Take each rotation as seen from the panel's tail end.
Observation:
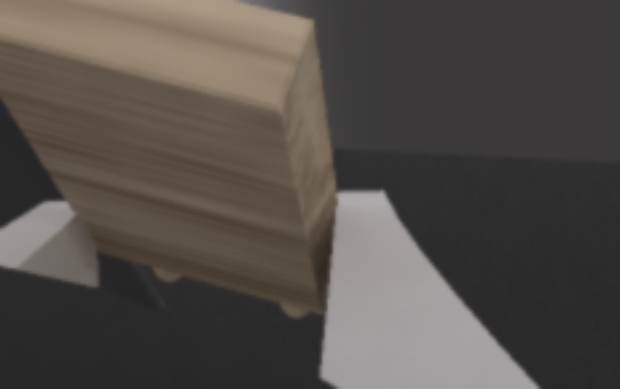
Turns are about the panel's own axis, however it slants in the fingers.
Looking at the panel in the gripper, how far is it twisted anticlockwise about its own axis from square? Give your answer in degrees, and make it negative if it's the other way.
-18
